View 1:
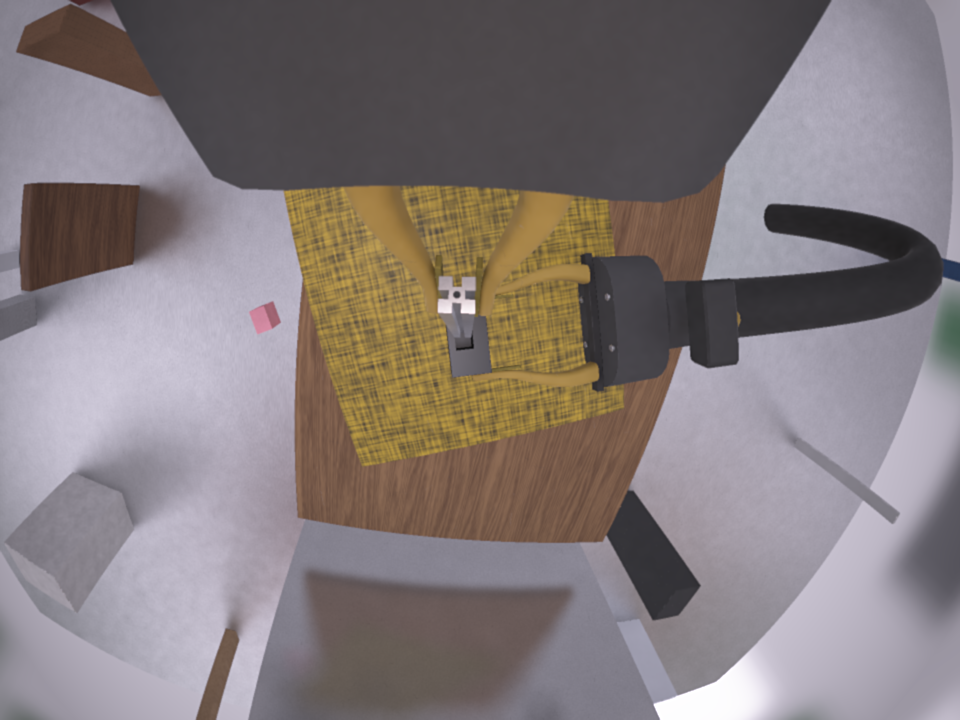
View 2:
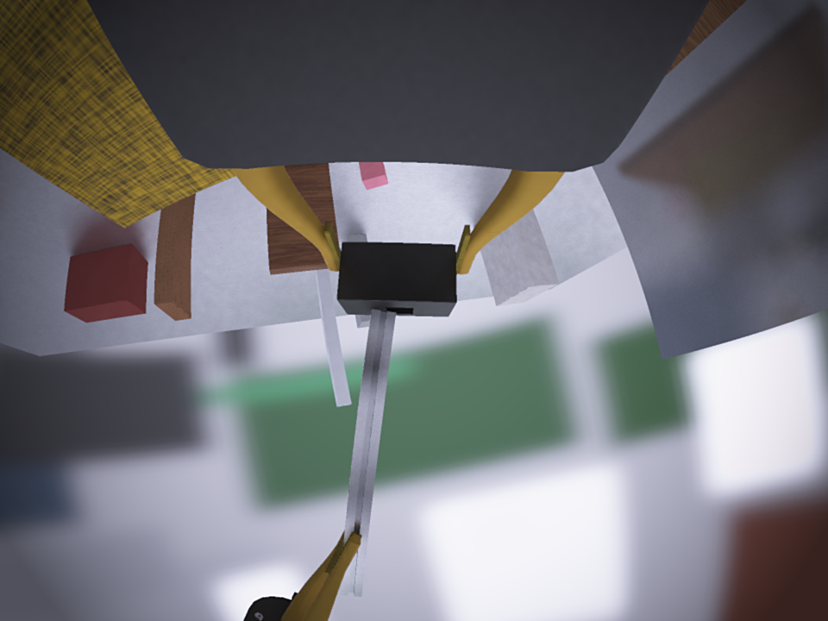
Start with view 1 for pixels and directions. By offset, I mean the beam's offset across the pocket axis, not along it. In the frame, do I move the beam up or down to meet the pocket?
down
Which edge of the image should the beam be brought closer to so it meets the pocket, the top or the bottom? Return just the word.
bottom
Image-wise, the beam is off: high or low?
High
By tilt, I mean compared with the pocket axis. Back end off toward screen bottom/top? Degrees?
Toward screen top, 6°
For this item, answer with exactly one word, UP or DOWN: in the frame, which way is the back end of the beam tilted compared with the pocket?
UP
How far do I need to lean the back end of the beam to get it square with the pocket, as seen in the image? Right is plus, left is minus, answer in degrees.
4°
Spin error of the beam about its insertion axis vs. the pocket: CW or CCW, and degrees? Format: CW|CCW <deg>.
CW 8
